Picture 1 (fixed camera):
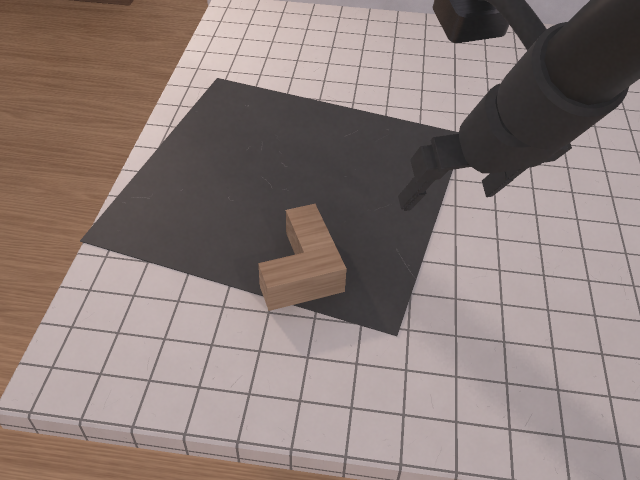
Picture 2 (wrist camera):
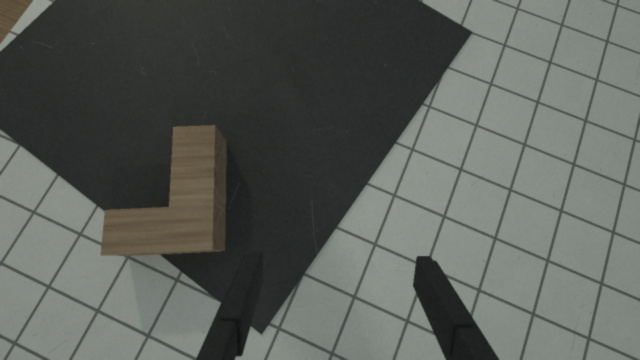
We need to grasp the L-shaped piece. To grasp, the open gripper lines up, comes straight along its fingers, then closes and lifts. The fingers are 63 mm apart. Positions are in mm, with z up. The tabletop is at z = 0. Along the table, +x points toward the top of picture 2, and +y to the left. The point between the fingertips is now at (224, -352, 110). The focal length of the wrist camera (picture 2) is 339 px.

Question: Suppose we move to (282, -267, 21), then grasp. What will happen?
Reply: It's held firmly, and lifts cleanly.

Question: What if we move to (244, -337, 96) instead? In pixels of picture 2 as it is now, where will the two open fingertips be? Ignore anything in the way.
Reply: (237, 223) and (371, 226)

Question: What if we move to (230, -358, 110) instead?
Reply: (277, 253) and (427, 257)
